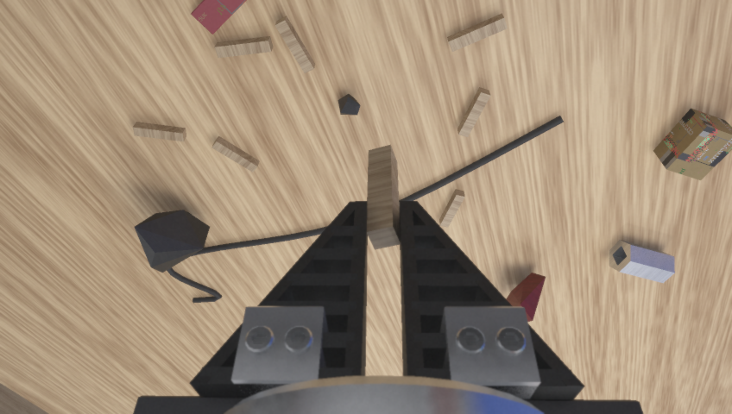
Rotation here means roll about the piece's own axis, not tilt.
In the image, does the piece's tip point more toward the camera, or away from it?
away
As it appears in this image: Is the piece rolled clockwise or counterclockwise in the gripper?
counterclockwise
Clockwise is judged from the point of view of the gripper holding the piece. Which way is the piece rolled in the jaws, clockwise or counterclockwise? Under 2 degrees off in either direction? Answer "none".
counterclockwise
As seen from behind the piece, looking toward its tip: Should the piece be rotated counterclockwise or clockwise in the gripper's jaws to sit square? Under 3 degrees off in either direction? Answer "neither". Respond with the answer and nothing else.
clockwise
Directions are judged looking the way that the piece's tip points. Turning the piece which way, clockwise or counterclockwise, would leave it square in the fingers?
clockwise
